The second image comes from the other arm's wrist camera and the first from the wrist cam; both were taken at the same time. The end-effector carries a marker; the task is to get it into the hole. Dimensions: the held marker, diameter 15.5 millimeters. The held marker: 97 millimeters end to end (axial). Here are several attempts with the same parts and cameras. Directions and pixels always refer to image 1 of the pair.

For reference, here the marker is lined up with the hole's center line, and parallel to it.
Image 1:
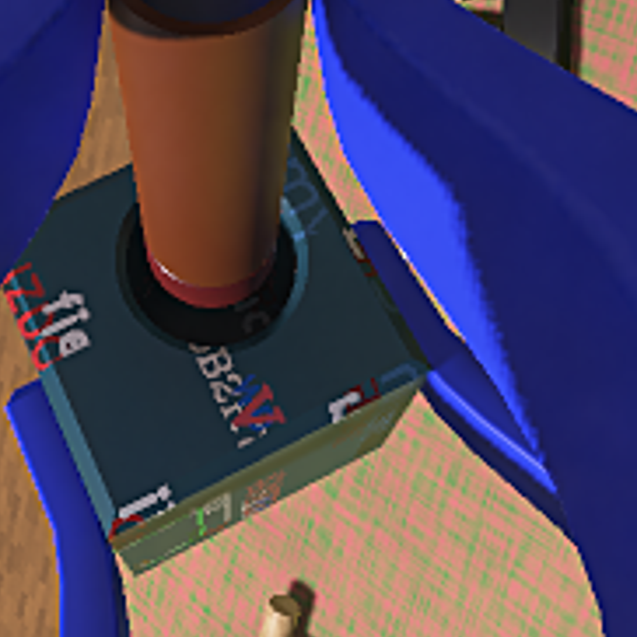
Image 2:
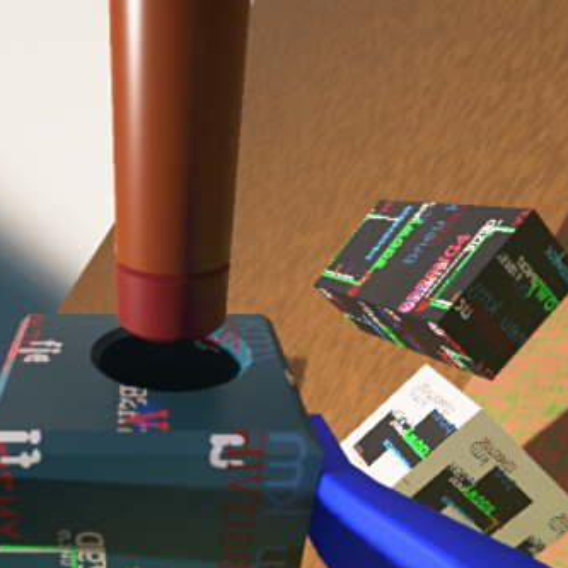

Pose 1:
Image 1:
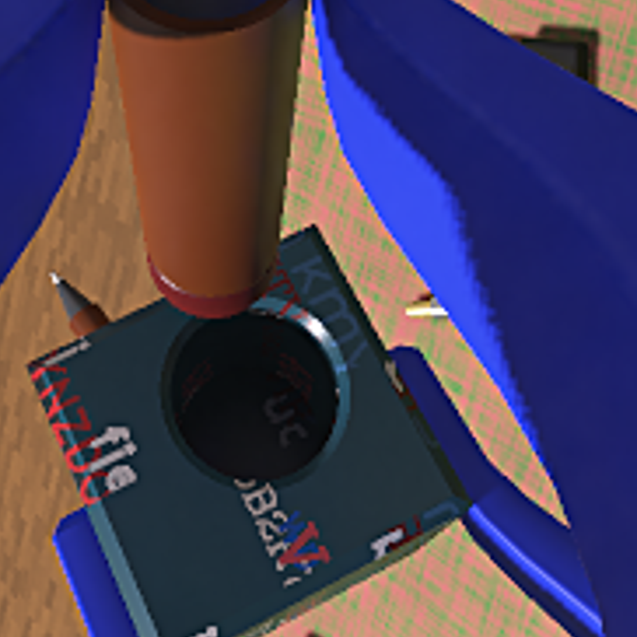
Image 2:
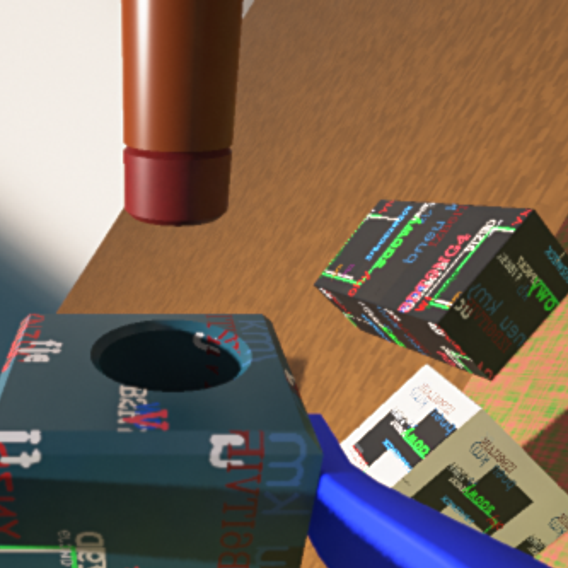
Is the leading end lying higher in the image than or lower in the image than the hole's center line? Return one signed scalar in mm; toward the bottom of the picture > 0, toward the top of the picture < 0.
-12
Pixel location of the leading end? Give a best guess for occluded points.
(212, 255)

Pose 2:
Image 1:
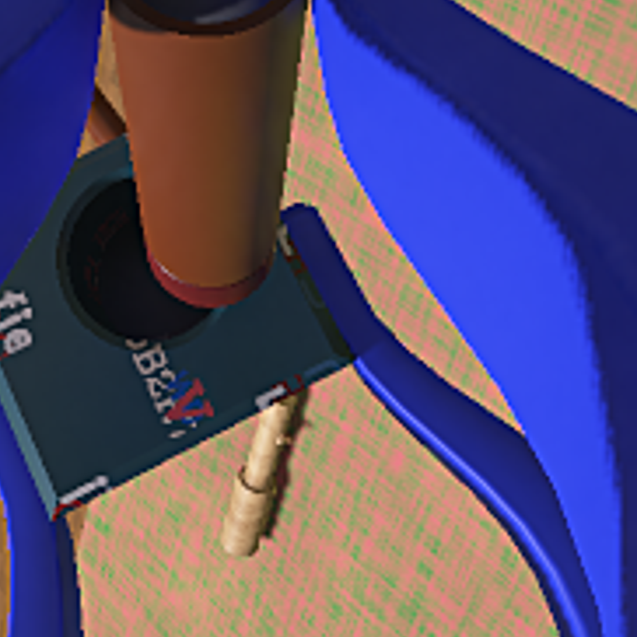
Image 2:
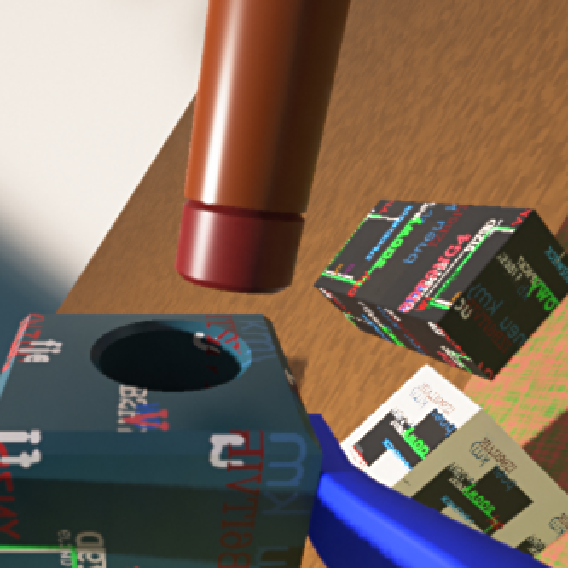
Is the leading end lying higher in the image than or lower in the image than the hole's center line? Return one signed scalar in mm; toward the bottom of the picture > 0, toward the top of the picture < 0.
0
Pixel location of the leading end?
(211, 245)

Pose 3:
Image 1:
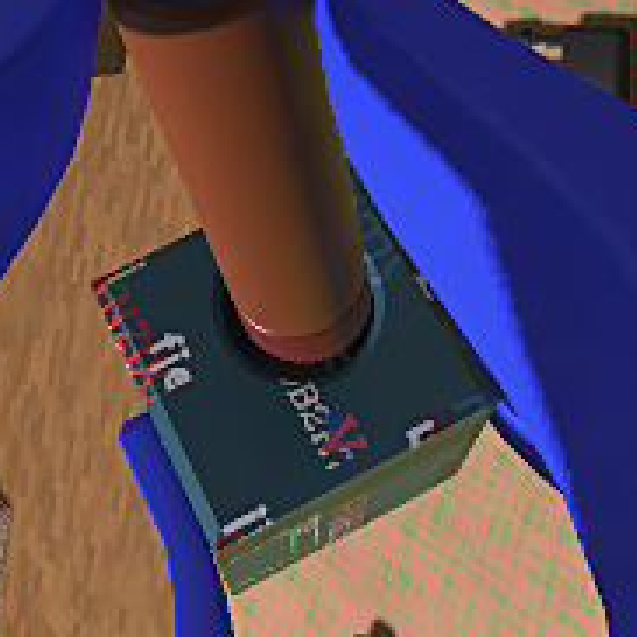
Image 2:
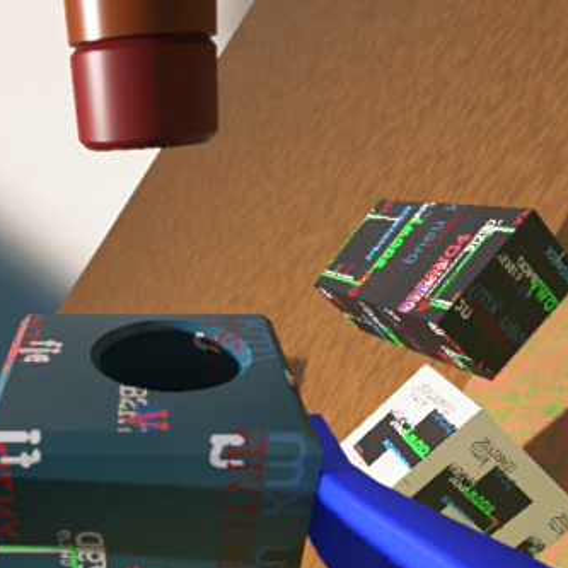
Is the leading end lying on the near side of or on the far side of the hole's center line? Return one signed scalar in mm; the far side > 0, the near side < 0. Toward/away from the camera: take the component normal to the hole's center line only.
-8
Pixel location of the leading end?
(304, 298)

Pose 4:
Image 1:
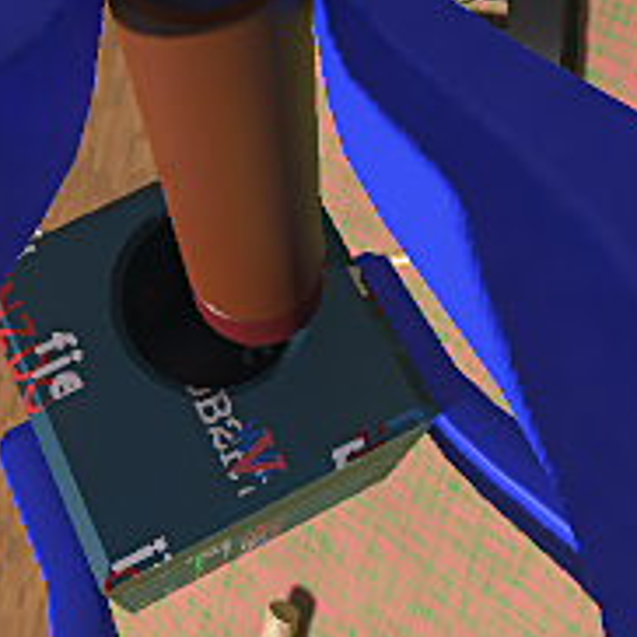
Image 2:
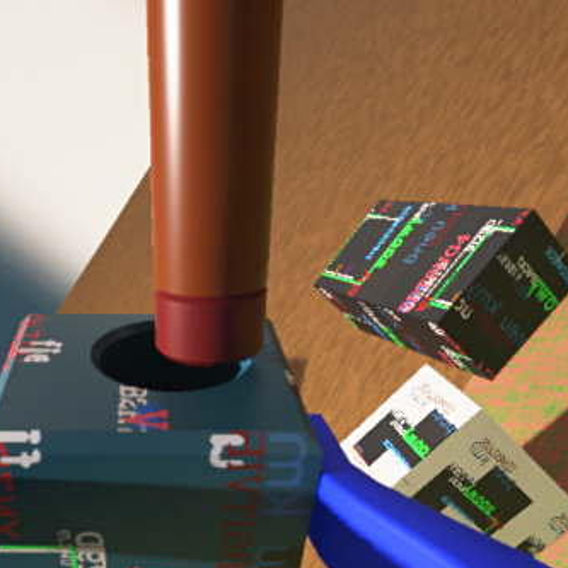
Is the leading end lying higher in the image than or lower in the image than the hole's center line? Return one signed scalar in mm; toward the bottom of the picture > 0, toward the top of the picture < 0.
-1
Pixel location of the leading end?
(258, 282)

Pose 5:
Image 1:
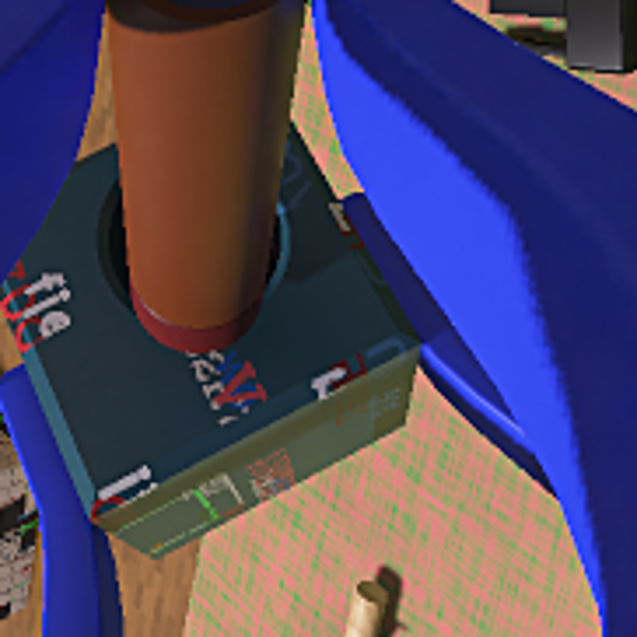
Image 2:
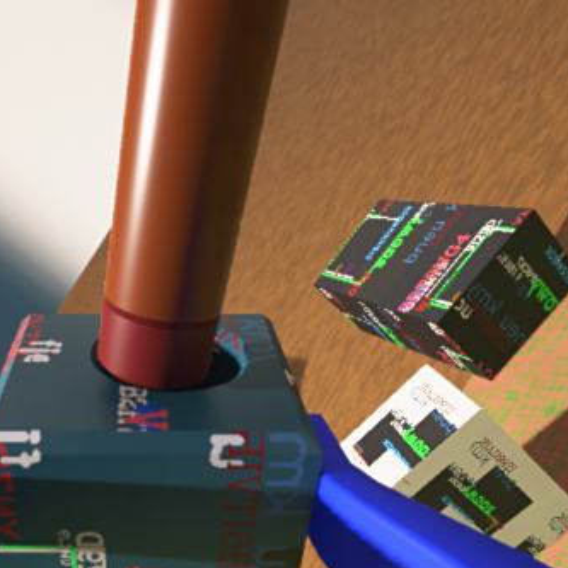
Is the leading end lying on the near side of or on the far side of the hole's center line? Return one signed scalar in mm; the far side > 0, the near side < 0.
-7
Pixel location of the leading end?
(197, 290)
